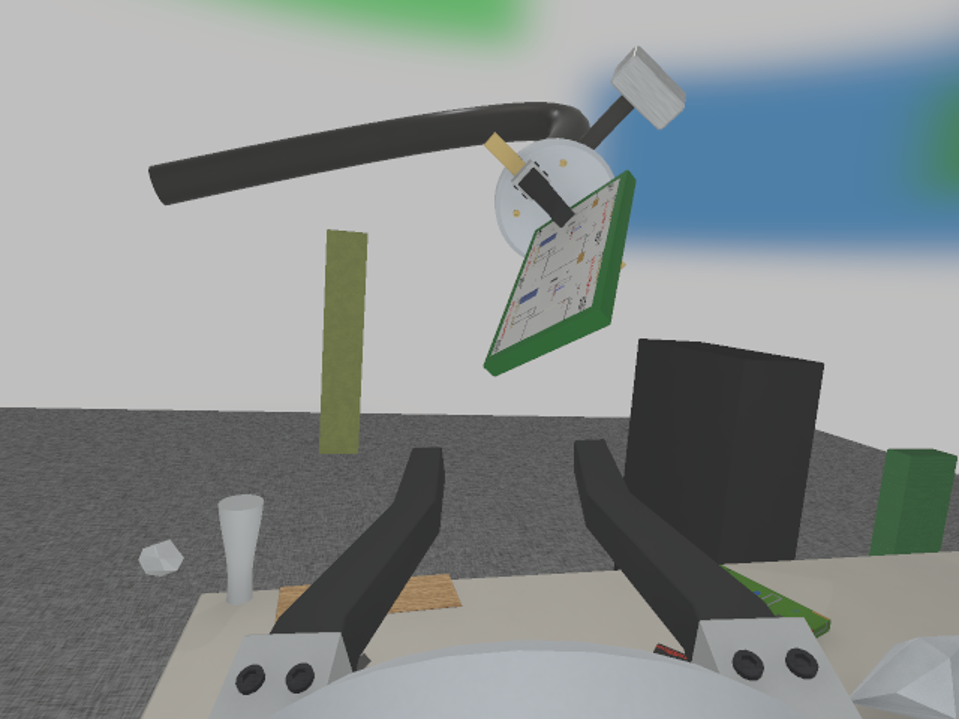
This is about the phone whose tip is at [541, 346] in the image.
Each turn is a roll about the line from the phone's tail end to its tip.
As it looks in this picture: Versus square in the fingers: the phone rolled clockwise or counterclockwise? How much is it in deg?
6° clockwise
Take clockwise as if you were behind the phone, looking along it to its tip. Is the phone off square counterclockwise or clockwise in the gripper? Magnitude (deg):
6° counterclockwise
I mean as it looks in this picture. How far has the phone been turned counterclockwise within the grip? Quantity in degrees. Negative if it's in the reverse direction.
-6
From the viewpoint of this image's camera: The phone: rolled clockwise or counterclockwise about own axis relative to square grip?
Clockwise
